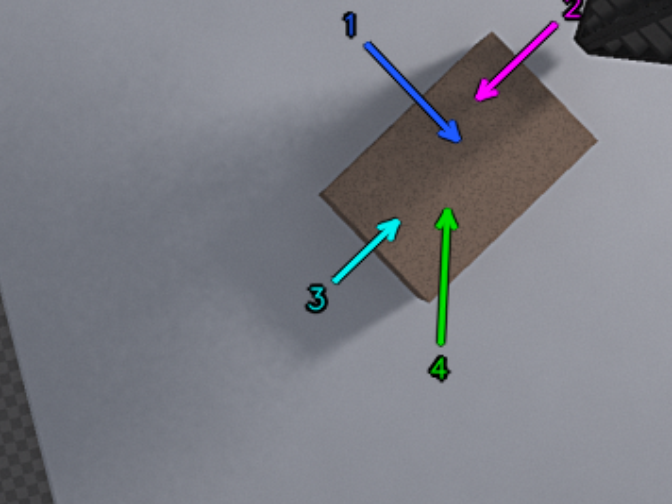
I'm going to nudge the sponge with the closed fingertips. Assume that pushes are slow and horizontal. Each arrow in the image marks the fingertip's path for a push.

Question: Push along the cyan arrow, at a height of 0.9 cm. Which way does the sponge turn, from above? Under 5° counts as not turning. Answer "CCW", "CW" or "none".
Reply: none
